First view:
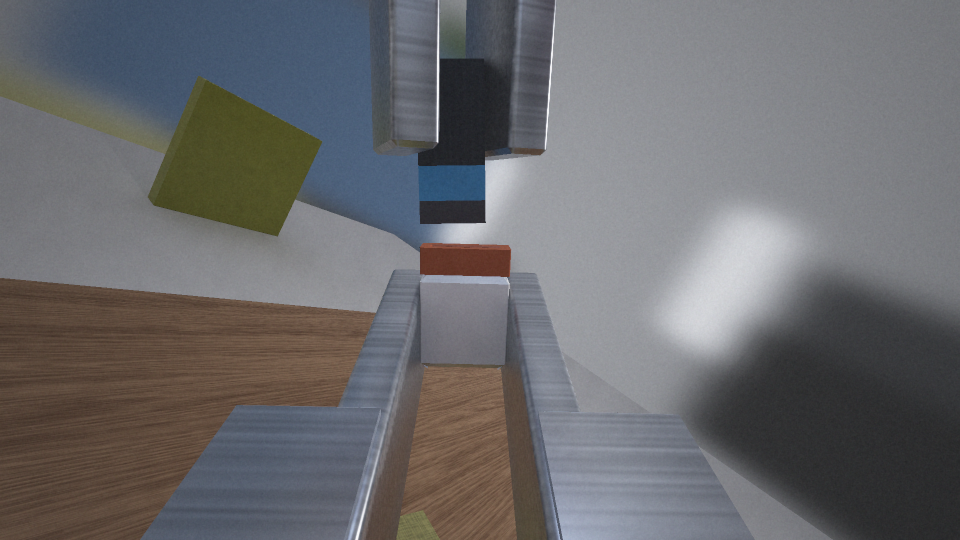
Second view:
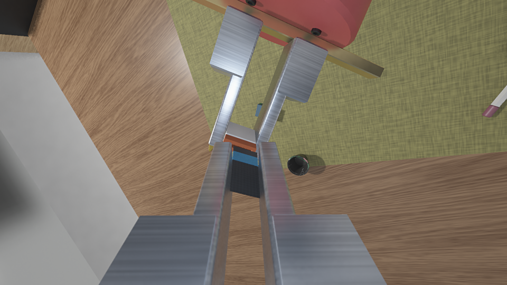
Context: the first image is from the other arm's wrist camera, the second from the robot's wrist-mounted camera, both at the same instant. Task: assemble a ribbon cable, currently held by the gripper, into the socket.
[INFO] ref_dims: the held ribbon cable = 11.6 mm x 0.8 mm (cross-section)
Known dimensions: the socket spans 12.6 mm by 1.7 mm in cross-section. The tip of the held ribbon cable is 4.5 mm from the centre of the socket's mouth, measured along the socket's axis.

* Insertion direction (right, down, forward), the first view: [-0.03, 0.97, 0.22]
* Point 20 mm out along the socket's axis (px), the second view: (237, 172)
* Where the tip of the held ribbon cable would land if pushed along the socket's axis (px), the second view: (245, 145)

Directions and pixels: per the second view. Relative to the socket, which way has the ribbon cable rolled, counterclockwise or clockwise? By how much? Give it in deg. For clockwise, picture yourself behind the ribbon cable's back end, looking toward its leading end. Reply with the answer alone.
0°

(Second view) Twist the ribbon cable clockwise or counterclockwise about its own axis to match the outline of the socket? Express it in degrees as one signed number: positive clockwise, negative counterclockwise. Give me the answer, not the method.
0

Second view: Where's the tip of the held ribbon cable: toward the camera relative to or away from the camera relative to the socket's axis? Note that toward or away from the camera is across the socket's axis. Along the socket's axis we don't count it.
Toward
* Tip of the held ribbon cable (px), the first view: (453, 223)
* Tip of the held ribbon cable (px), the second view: (245, 149)
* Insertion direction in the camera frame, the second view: [-0.01, -0.46, 0.89]
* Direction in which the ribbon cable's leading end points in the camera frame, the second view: [-0.02, -0.55, 0.84]
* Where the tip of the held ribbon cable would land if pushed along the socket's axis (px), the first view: (452, 248)

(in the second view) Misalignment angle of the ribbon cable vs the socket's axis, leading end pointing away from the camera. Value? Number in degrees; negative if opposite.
-6

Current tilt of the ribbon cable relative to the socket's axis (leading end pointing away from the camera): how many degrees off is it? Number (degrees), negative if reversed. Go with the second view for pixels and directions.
-6
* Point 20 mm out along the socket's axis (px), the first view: (468, 133)
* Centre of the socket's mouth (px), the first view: (465, 246)
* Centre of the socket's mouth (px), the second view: (239, 148)
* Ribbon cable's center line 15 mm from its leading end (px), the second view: (245, 171)

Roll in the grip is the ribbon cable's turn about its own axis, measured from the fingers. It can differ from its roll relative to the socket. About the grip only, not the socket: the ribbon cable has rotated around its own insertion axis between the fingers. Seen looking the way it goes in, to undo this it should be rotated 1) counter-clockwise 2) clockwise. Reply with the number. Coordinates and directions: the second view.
1
